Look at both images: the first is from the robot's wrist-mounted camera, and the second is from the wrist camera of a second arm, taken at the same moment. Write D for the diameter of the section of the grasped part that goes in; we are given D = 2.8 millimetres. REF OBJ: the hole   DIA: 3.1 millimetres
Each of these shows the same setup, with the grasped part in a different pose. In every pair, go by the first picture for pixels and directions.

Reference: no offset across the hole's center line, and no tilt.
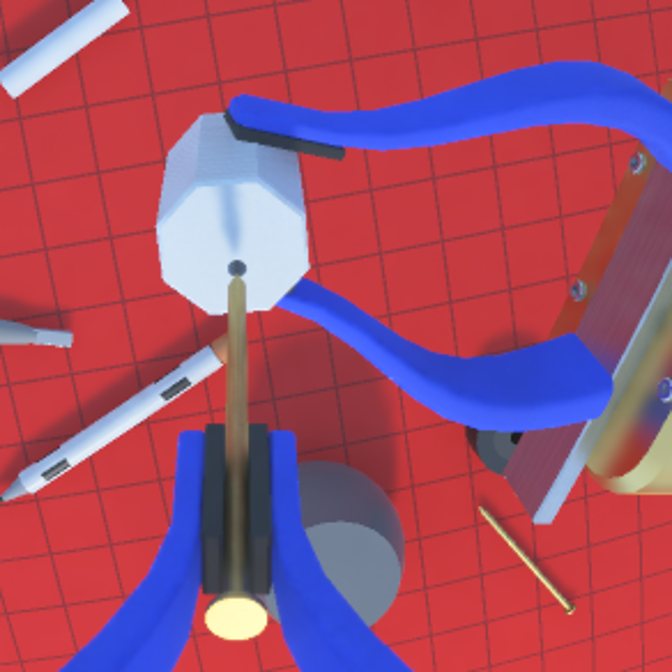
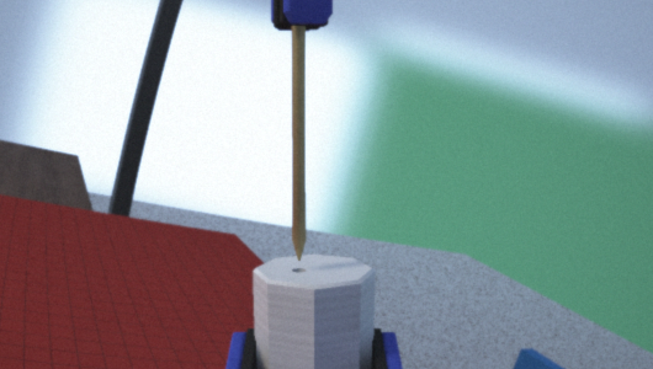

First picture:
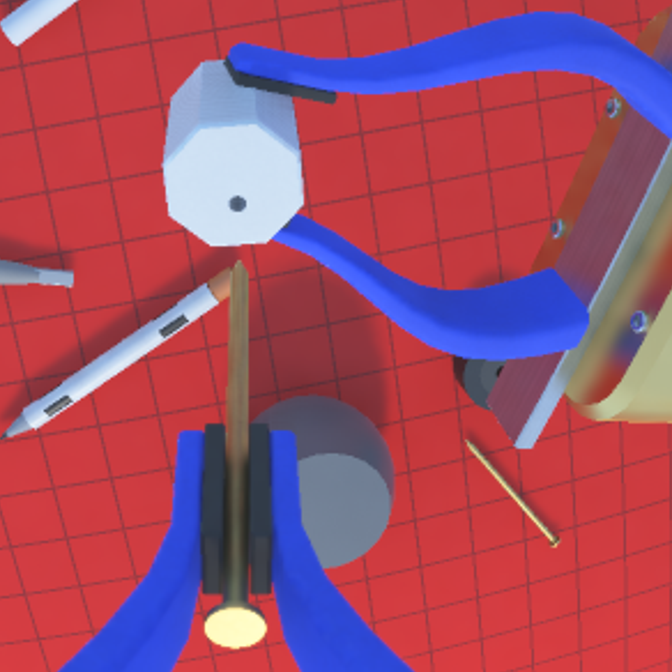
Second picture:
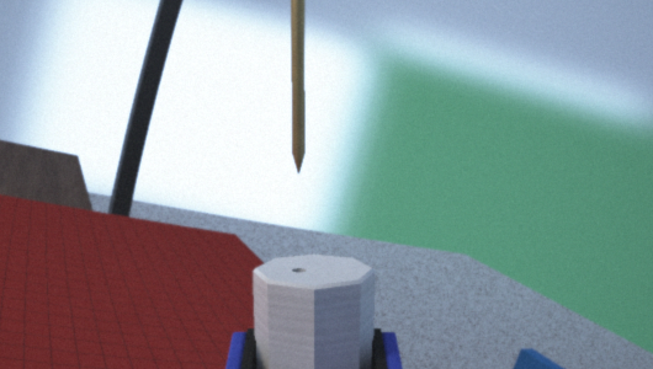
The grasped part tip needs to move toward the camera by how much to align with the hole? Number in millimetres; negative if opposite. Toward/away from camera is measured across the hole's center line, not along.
0.1
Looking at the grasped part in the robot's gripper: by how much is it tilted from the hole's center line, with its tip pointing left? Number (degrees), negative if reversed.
-1
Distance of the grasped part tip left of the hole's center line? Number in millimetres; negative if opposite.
-0.1
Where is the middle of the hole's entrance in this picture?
(237, 204)
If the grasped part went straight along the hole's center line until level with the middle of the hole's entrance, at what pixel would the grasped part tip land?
(238, 204)
